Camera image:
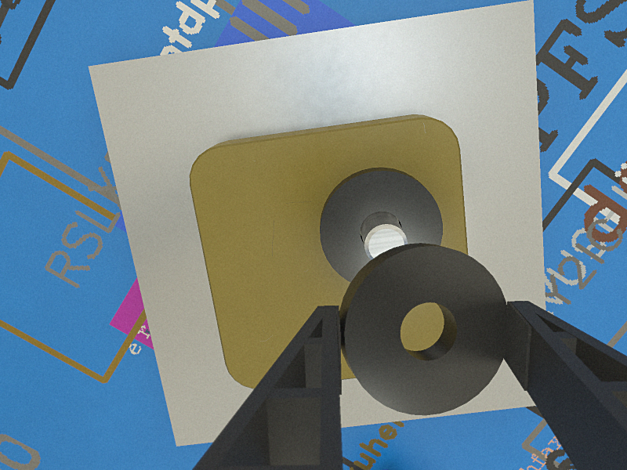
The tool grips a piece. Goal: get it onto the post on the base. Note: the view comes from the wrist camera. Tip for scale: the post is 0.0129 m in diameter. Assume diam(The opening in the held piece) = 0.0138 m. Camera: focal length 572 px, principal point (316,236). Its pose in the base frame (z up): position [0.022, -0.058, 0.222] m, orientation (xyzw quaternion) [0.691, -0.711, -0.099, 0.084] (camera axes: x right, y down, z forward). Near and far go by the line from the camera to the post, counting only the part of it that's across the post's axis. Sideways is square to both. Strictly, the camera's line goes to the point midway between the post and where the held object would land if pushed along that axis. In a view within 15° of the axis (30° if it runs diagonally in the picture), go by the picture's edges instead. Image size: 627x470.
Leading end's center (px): (417,323)
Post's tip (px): (386,245)
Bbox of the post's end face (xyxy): [368, 228, 404, 262]
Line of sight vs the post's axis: 17 deg
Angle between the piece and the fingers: 14 deg
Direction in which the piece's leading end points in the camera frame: [-0.15, -0.08, 0.99]
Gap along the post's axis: 3.28 cm
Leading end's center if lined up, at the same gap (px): (400,282)
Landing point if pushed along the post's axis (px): (400,279)

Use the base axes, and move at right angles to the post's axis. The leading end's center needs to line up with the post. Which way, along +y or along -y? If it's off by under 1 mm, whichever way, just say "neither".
+y

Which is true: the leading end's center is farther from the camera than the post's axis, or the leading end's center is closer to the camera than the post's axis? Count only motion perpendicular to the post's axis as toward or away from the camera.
Farther

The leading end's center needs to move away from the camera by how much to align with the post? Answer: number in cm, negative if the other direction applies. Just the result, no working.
-1.16

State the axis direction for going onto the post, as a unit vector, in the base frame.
[0.00, 0.00, -1.00]

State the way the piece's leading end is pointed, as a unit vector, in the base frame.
[-0.17, 0.17, -0.97]

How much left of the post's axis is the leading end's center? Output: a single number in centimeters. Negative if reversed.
-0.05

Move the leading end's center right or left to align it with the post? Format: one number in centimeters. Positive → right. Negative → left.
-0.05

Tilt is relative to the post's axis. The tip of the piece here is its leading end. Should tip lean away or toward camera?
toward

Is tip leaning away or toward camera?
away

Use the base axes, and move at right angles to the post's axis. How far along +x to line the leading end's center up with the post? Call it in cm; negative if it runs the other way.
1.07
